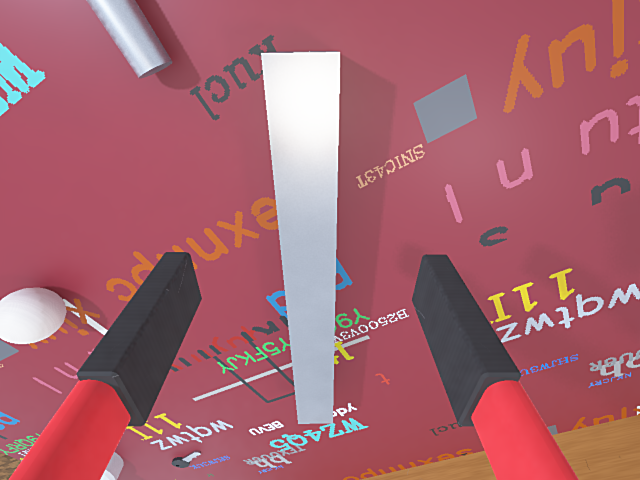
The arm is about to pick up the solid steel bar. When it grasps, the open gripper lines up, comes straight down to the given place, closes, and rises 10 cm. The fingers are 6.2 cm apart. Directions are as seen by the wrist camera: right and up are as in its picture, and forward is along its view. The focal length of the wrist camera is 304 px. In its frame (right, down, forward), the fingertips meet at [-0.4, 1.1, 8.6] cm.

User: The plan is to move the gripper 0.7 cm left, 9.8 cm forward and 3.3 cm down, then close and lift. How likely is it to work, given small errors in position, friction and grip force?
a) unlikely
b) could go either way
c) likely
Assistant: b
